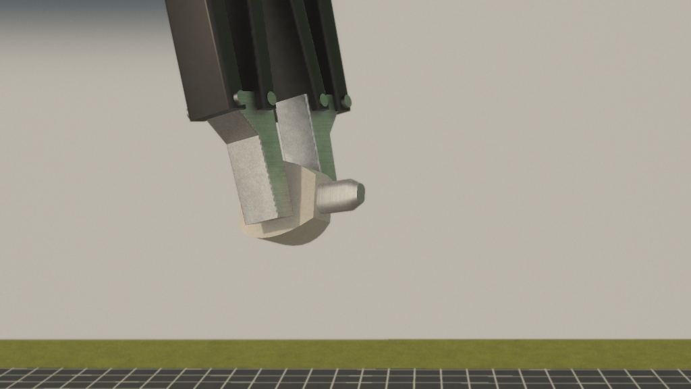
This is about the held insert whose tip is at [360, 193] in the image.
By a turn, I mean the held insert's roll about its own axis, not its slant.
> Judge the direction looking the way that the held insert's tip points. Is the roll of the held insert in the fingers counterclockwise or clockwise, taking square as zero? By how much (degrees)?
counterclockwise, 16°
